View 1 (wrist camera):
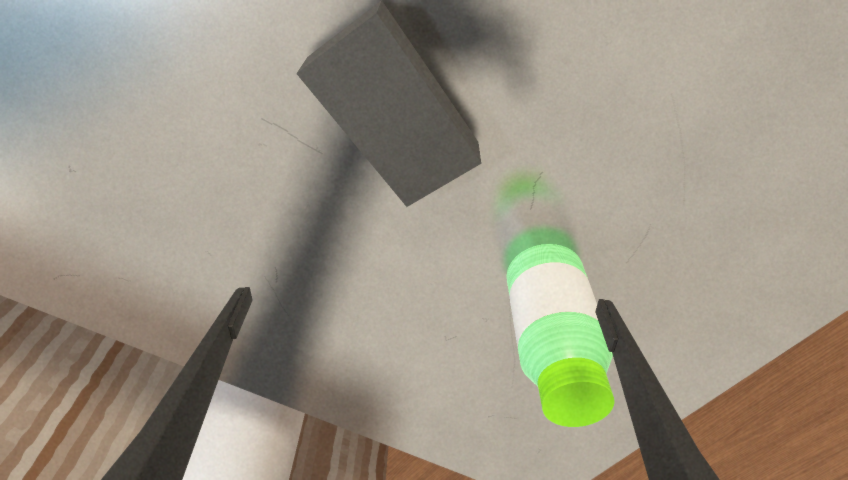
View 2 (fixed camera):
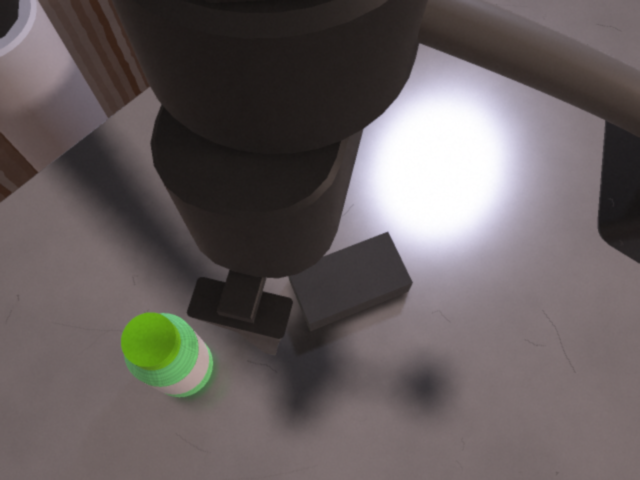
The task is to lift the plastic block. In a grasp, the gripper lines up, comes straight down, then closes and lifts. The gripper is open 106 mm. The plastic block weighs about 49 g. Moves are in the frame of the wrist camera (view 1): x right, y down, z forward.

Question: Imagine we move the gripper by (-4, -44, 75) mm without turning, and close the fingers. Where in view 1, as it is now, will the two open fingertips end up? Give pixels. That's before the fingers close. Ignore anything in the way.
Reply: (296, 178) and (533, 185)

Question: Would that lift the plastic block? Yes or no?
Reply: No
